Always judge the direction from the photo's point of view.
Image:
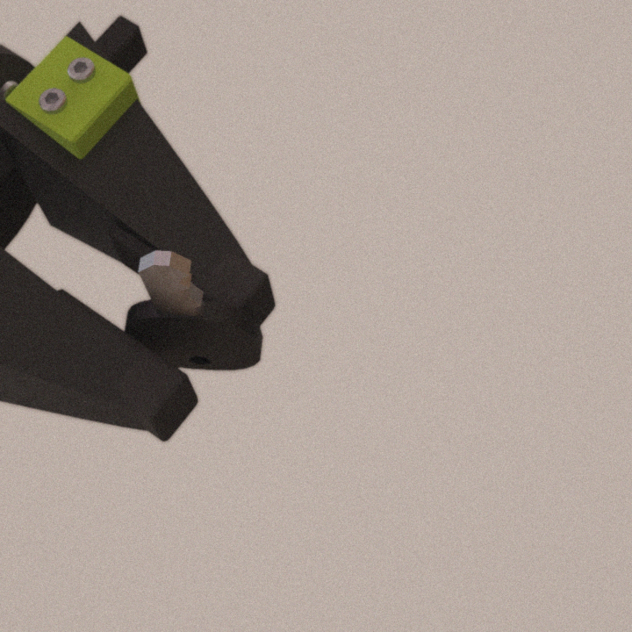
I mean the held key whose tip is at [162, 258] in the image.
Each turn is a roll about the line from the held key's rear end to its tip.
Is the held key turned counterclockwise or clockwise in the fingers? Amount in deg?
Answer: 31° counterclockwise
